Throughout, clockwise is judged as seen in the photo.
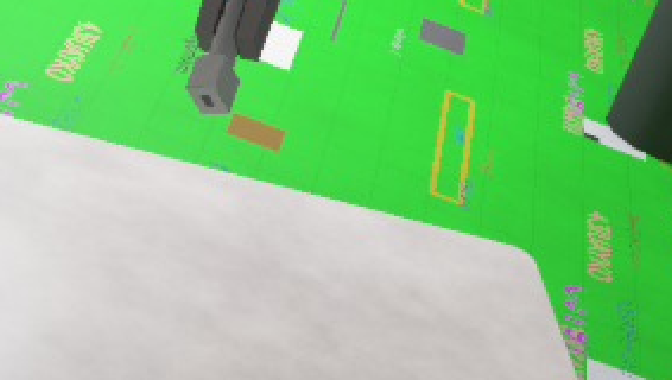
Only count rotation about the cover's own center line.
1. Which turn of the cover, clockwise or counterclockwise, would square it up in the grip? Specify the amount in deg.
clockwise, 18°
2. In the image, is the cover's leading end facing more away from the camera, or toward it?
toward
